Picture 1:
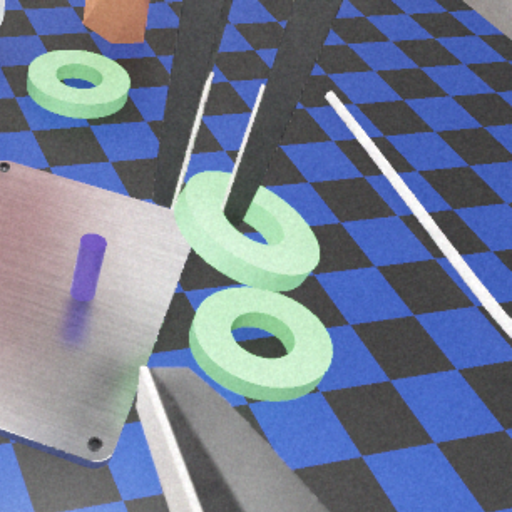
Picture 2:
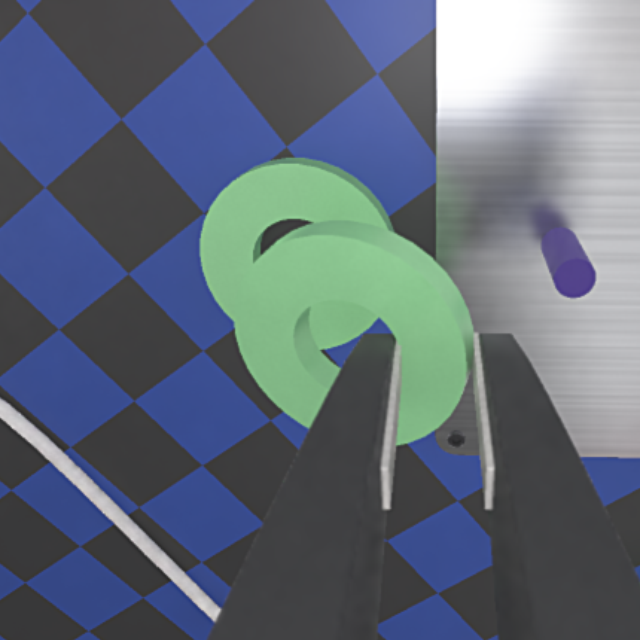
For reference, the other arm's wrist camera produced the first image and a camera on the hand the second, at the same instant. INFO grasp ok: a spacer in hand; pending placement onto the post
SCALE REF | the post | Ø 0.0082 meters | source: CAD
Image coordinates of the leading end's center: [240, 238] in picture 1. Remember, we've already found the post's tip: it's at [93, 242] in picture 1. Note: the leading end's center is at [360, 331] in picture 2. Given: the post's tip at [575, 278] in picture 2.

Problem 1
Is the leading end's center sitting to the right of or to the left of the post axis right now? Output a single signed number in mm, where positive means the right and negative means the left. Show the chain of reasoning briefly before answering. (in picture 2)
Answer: Leading end at [360, 331], post at [575, 278]
Gap along the axis ≈ 12.0 mm
Pushed straight on, it lands at [367, 306]
Its miss has a component of 209.3 px to the left
Scale that way ≈ 5.11 px/mm
Offset = 209.3 / 5.11 = 41.0 mm
Final answer: -41.0
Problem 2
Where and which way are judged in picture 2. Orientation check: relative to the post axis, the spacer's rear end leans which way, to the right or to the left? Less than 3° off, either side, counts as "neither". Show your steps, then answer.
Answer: Leading end at [360, 331]
10 mm back along its center line: [339, 360]
If it were straight, that would be at [353, 356]
The difference has a component of 14.7 px to the left
At about 5.82 px/mm, that's 14.7 / 5.82 = 2.5 mm
Its rear end leans asin(2.5 / 10) = 14° that way, so its leading end points to the right
Final answer: left
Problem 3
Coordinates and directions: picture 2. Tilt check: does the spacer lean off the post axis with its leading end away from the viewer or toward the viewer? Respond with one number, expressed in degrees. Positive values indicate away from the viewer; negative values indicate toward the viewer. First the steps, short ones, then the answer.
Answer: Leading end at [360, 331]
10 mm back along its center line: [339, 360]
If it were straight, that would be at [353, 356]
The difference has a component of 4.6 px away from the viewer
At about 5.29 px/mm, that's 4.6 / 5.29 = 0.9 mm
Its rear end leans asin(0.9 / 10) = 5° that way, so its leading end points toward the viewer
Final answer: -5
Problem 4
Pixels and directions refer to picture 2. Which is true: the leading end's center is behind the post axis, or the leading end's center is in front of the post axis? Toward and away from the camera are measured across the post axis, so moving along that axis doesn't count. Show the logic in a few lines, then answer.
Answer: Picture 2: leading end at [360, 331], post at [575, 278]
Picture 1: leading end at [240, 238], post at [93, 242]
Let g be the gap along the axis, d the offset away from picture 2's camera, and s the offset to the right in picture 2
s ≈ -40.9 mm
In picture 2 it looks -8.0 mm out along the axis: 0.38 g + 0.85 d + 0.36 s = -8.0
In picture 1 it looks 9.2 mm out along the axis: 0.78 g + 0.63 d + 0.04 s = 9.2
Solving: g = 11.7 mm, d = 2.7 mm
Final answer: behind
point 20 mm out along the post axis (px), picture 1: [105, 187]
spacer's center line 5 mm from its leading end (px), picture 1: [249, 225]
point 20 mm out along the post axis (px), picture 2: [594, 320]
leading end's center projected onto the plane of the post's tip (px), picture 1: [227, 269]
